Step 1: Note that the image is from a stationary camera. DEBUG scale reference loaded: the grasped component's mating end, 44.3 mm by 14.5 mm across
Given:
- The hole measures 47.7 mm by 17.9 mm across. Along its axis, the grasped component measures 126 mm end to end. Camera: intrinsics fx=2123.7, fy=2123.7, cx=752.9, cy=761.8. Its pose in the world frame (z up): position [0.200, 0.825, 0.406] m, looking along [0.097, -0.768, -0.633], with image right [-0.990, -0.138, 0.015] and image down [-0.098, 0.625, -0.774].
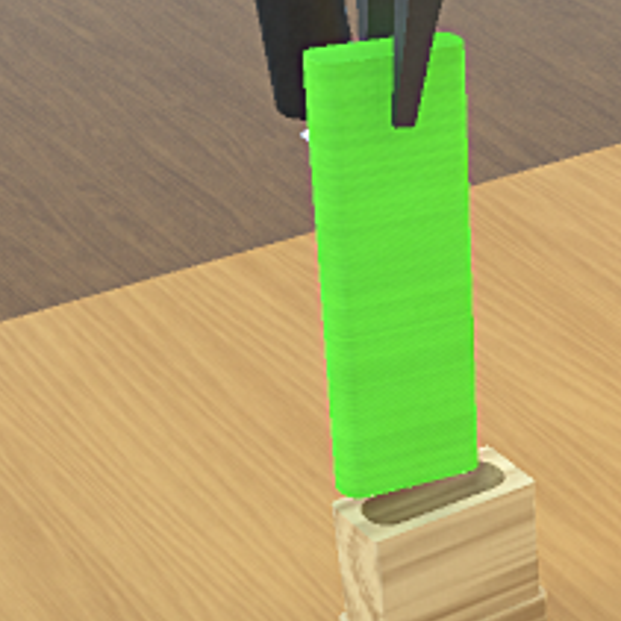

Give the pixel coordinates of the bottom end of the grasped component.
(407, 474)
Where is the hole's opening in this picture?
(433, 492)
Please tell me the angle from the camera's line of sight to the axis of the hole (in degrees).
58°
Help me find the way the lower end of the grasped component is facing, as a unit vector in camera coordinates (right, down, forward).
[-0.04, 0.82, 0.57]
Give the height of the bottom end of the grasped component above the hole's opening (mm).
14 mm
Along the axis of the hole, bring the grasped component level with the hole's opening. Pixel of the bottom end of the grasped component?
(411, 514)
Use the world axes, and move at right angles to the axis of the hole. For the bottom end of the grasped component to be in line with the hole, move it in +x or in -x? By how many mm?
-x, 3 mm
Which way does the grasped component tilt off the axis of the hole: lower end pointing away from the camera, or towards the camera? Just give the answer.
towards
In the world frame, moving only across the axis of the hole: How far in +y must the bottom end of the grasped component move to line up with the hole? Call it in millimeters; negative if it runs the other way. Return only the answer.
-13
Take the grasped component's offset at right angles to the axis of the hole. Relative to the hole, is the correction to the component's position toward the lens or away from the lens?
Away from the lens
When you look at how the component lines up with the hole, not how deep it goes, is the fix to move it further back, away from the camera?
Yes
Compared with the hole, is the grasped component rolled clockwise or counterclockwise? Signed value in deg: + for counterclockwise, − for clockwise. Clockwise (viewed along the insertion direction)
-4
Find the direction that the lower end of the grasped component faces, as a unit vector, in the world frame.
[0.02, 0.08, -1.00]
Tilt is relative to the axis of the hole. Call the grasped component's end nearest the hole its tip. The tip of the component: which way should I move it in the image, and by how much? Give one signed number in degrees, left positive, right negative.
-2°
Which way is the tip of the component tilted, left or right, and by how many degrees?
Left, 2 degrees
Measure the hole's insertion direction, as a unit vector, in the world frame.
[0.00, 0.00, -1.00]
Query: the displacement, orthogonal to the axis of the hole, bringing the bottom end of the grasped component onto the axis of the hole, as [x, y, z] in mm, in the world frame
[-3.3, -13.1, 0.0]
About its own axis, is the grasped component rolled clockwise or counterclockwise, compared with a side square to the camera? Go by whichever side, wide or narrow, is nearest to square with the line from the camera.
counterclockwise
